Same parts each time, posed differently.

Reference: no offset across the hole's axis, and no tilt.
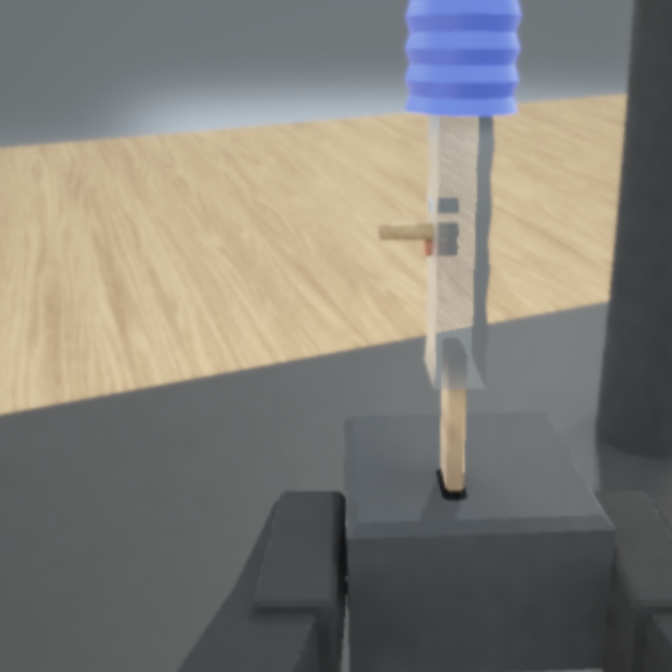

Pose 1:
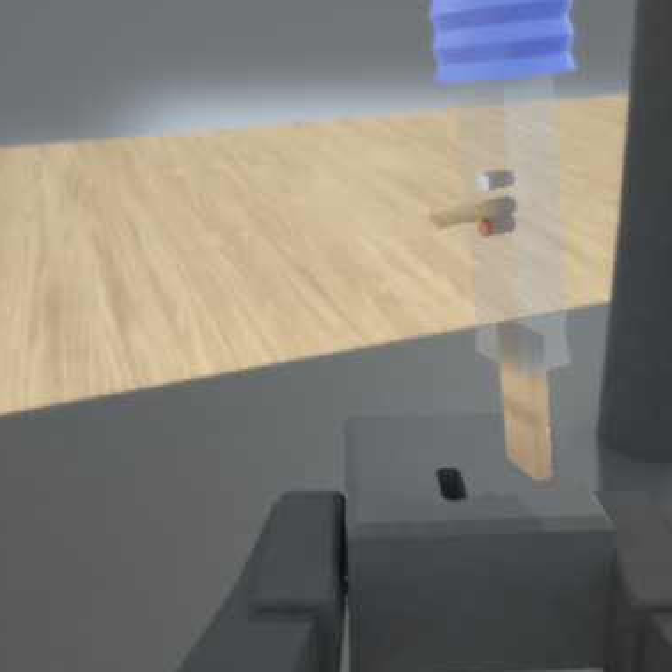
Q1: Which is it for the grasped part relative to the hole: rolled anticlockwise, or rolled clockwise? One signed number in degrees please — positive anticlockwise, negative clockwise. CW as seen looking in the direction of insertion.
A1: 19

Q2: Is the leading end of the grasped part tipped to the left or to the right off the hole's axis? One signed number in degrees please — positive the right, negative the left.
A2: 6

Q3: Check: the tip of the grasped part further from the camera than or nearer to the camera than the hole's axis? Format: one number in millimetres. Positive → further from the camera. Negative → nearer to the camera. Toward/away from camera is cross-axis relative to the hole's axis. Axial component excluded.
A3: -4

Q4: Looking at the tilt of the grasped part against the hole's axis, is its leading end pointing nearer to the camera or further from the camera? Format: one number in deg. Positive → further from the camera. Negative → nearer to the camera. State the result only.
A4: 1

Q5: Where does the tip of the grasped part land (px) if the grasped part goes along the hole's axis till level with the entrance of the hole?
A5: [527, 505]

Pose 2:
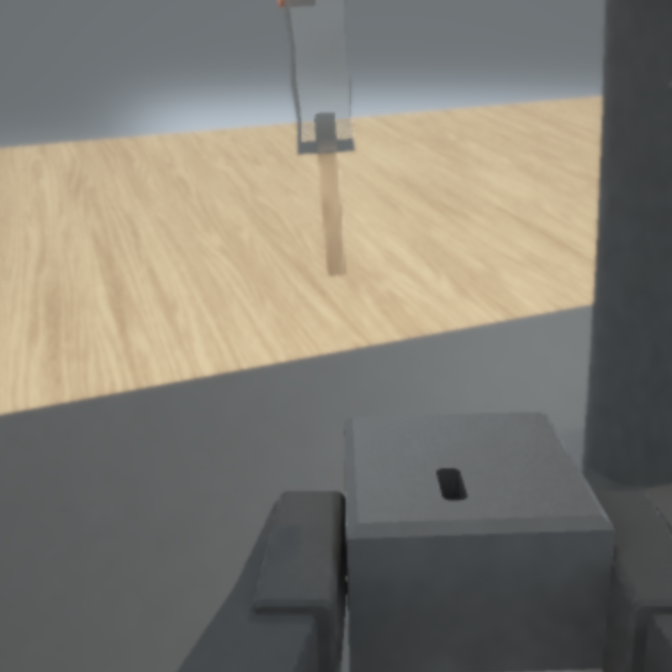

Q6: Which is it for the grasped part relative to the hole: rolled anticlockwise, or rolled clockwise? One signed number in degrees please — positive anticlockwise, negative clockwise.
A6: 0

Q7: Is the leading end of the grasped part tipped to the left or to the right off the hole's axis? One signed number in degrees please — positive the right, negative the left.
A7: 3

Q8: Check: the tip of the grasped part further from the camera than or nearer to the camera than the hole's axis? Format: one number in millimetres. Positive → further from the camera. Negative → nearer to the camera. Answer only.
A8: -1

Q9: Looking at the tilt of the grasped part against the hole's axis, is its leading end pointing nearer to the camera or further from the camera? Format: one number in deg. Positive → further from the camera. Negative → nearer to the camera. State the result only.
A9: 2

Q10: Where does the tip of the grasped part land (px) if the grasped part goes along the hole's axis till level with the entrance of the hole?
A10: [340, 488]

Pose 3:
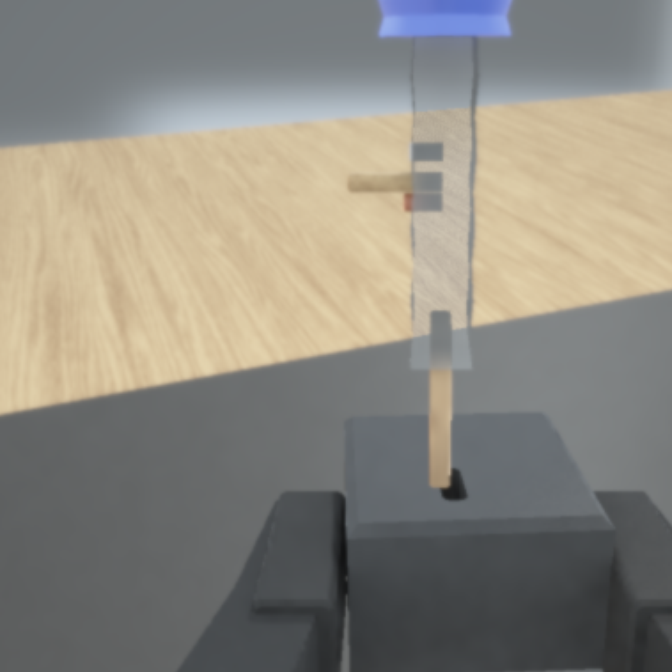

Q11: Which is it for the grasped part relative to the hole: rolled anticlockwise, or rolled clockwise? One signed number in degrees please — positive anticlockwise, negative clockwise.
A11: -6

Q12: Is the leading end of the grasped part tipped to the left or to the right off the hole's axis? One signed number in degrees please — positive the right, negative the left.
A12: 0

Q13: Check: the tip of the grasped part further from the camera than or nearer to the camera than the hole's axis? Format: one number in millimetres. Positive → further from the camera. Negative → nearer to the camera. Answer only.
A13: -12

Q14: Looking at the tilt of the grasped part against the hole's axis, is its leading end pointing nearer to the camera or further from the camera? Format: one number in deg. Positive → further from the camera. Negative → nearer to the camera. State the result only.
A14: 0

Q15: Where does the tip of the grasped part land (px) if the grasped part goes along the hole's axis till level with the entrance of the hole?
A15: [437, 541]

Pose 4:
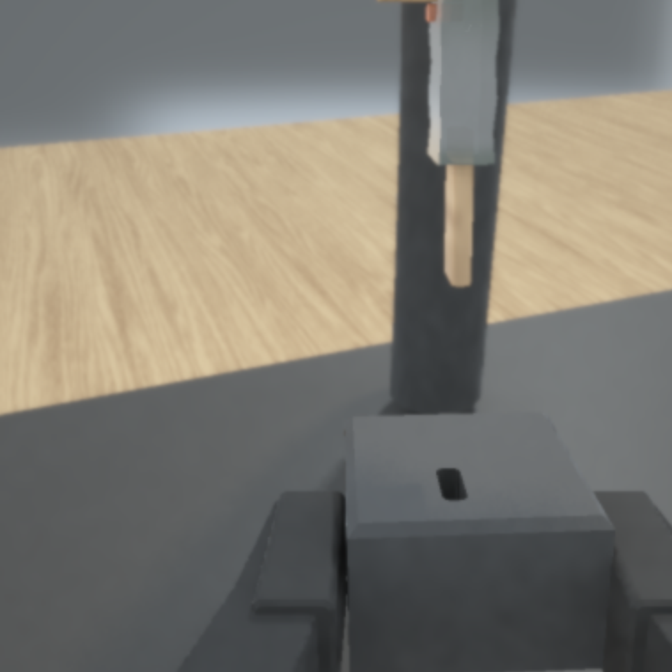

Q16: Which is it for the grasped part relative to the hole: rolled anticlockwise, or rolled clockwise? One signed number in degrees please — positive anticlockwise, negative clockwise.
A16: 0

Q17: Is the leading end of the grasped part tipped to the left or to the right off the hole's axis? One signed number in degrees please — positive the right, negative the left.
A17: 0

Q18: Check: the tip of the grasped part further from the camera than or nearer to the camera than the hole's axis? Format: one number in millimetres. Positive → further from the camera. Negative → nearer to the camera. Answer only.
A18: 0

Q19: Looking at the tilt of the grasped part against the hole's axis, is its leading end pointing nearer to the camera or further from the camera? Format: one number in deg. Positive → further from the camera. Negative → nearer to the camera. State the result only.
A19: 0

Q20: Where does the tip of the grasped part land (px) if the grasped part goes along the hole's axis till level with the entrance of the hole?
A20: [452, 483]

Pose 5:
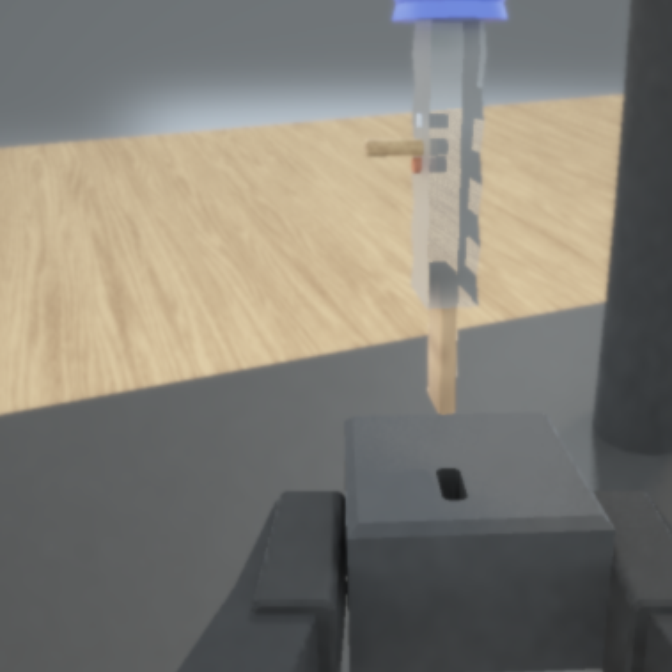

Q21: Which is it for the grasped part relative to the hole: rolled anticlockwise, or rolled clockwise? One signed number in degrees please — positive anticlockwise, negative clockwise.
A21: 5

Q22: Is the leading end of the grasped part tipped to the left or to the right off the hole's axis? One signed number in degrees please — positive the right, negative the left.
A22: 0

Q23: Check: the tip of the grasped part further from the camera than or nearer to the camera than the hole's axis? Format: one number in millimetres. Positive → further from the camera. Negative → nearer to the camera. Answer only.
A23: 1

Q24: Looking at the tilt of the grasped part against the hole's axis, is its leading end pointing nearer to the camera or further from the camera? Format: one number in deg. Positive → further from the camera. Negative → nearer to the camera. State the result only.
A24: 0

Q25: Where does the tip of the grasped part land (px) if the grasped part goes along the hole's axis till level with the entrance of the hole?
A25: [439, 478]

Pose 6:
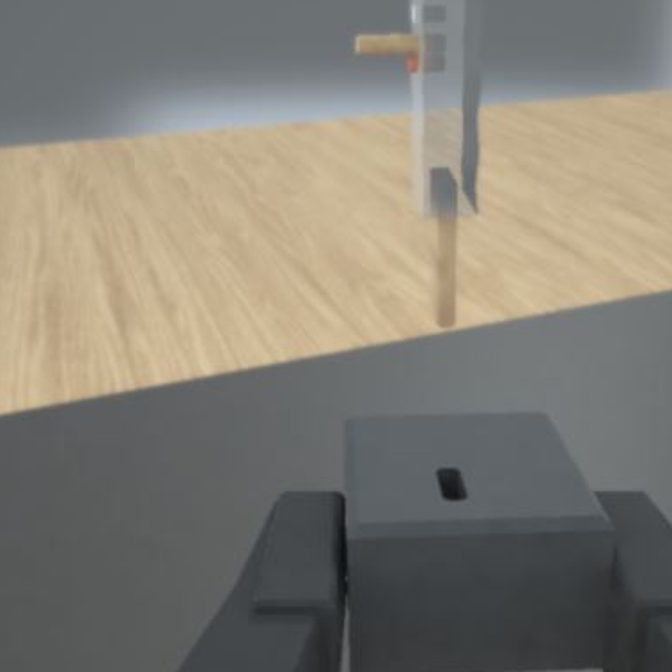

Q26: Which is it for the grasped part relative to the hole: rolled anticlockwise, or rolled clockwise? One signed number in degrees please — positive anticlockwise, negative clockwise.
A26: 2

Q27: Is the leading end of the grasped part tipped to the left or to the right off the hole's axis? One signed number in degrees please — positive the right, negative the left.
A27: 1

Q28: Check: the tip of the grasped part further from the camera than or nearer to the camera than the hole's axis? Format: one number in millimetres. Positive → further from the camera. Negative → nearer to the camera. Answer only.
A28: 1

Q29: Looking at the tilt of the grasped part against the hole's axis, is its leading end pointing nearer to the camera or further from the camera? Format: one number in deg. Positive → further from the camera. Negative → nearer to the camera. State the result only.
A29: 7

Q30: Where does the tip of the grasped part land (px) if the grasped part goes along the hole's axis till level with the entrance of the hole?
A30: [439, 480]

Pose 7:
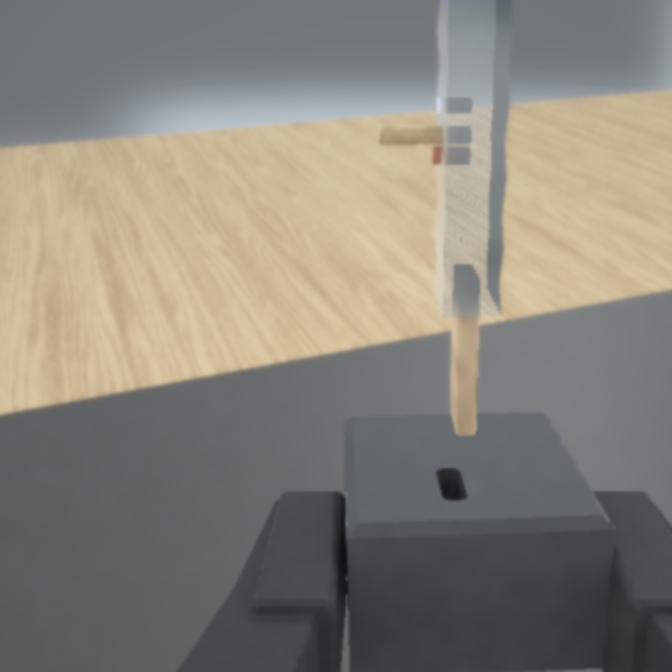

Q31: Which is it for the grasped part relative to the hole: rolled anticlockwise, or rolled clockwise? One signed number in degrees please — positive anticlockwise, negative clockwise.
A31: -2

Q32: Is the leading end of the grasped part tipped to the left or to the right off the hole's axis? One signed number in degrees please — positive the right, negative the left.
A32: 0

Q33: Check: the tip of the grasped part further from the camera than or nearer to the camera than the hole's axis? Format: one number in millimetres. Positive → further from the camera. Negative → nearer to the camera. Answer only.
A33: -8

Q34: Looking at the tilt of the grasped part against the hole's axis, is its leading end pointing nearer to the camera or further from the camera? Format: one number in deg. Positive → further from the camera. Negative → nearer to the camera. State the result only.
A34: 0

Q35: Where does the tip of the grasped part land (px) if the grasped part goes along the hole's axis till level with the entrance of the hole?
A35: [459, 522]
